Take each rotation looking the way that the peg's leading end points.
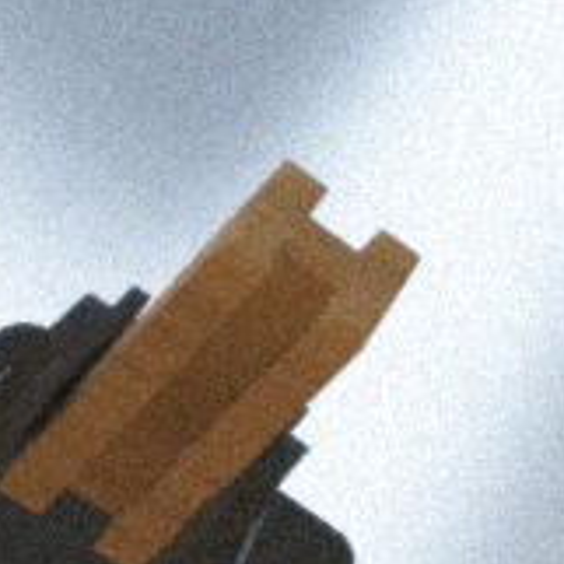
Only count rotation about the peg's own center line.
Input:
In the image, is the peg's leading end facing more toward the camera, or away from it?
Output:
Toward

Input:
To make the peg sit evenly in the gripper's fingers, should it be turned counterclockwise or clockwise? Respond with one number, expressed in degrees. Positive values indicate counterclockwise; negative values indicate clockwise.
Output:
6
